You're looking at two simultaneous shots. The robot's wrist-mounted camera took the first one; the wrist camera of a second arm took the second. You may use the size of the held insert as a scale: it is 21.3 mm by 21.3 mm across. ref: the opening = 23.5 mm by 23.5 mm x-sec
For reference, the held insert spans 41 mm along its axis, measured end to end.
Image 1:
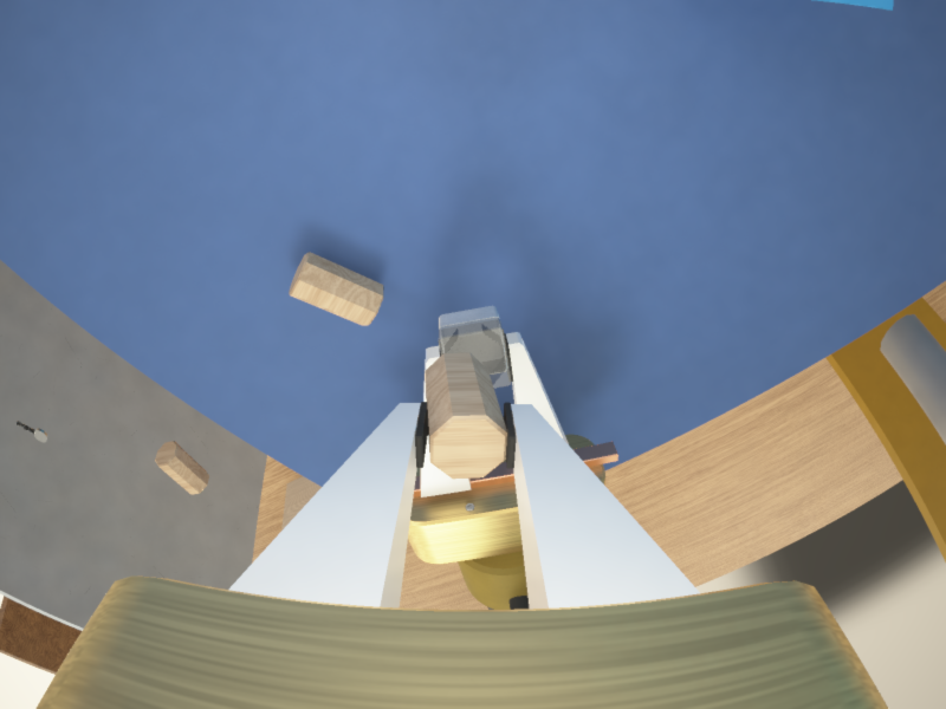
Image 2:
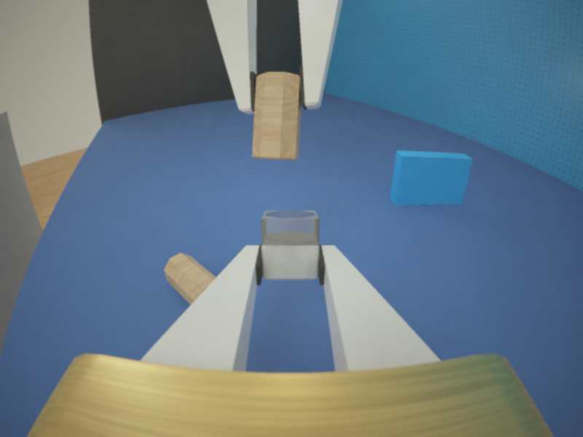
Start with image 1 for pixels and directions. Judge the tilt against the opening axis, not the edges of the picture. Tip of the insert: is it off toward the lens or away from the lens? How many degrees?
Toward the lens, 2.0°
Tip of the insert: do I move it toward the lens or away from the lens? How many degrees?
Away from the lens, 2.0°
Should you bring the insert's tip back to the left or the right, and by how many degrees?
The right, 3.2°
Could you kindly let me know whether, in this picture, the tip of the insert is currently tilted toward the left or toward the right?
The tip is tilted toward the left.
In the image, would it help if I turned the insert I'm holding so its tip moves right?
Yes
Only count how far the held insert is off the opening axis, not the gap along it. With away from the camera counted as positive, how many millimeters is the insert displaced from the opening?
-6 mm
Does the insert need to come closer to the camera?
No.
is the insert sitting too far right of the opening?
no
